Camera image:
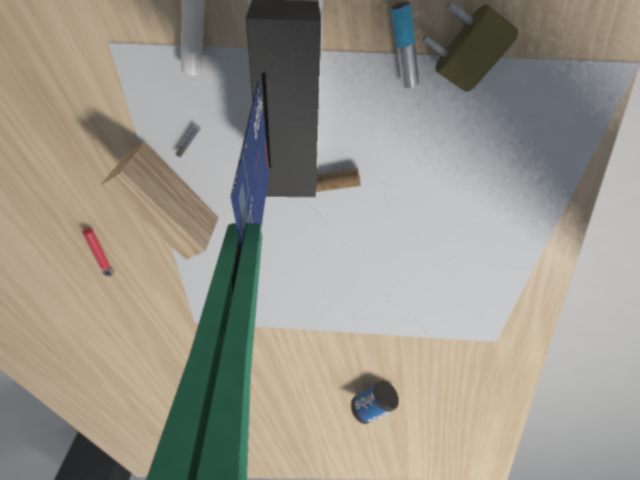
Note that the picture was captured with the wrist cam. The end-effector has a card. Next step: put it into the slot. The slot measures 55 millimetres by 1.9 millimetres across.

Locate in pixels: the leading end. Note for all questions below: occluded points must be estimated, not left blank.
(264, 130)
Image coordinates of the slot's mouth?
(266, 123)
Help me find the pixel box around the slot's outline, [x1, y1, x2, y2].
[261, 73, 270, 166]
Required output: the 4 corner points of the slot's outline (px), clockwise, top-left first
(261, 73), (265, 73), (270, 166), (267, 166)
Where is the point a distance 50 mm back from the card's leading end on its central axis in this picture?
(253, 191)
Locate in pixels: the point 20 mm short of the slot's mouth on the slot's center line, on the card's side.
(263, 142)
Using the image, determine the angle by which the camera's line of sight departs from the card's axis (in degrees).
32°
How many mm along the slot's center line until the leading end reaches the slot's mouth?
11.3 mm
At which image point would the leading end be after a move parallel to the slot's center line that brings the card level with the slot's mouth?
(265, 120)
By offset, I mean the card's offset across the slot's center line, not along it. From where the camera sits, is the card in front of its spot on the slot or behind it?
in front
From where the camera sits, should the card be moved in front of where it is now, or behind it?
behind
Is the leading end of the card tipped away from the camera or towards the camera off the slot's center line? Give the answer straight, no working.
towards
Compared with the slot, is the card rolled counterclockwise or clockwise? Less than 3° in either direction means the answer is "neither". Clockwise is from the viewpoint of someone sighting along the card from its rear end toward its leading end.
neither
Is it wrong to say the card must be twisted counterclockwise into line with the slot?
Yes
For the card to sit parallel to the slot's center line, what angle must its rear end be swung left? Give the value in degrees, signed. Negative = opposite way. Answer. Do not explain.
-1
